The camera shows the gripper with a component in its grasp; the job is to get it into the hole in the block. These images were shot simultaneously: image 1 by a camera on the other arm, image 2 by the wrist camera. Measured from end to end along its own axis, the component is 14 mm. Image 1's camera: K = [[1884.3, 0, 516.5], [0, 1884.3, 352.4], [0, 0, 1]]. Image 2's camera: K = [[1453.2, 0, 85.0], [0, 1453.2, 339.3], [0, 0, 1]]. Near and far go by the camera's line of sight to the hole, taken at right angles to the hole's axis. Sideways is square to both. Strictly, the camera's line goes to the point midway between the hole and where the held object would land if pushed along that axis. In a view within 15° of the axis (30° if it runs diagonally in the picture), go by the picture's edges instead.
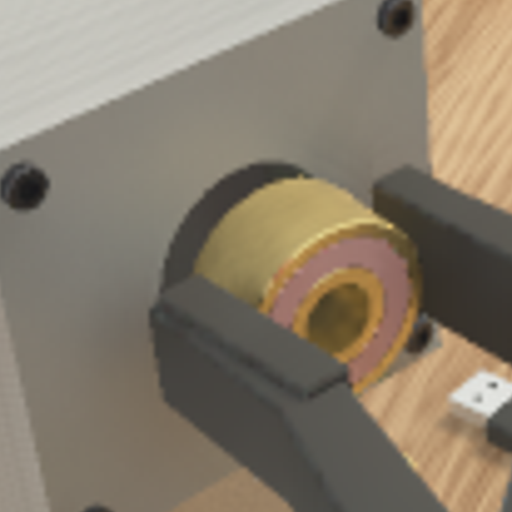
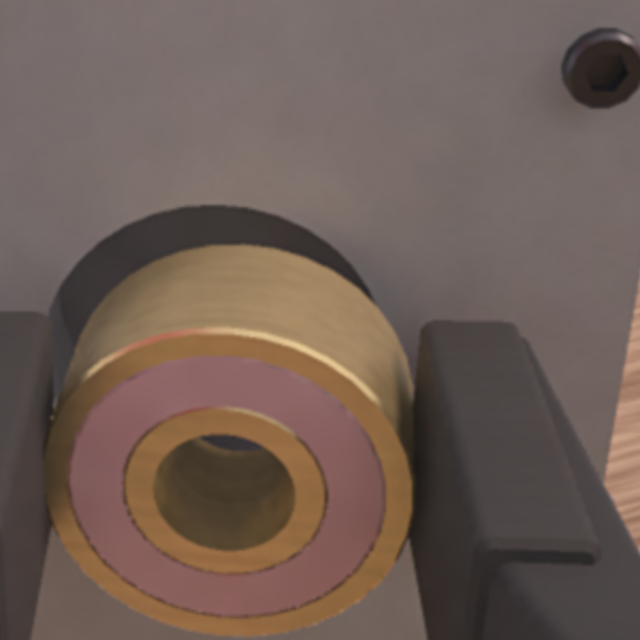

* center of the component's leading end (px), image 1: [277, 273]
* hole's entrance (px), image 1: [248, 262]
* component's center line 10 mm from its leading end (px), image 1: [321, 307]
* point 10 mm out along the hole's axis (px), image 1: [296, 291]
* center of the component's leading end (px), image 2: [238, 397]
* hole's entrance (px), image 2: [212, 363]
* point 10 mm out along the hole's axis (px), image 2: [210, 425]
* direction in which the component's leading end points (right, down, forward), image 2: [0.17, -0.49, 0.85]
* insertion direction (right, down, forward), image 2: [0.09, -0.47, 0.88]
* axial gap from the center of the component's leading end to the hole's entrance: 3.2 mm
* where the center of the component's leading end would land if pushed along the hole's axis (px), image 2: [238, 378]
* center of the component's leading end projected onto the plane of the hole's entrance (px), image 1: [262, 264]
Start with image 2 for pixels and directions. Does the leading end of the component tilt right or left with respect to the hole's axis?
right
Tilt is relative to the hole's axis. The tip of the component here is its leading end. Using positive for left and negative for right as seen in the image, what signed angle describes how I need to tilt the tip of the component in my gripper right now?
5°
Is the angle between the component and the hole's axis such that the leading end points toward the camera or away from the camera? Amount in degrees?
toward, 1°
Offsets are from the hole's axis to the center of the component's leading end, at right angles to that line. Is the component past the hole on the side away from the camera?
Yes
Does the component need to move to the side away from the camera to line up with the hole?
No
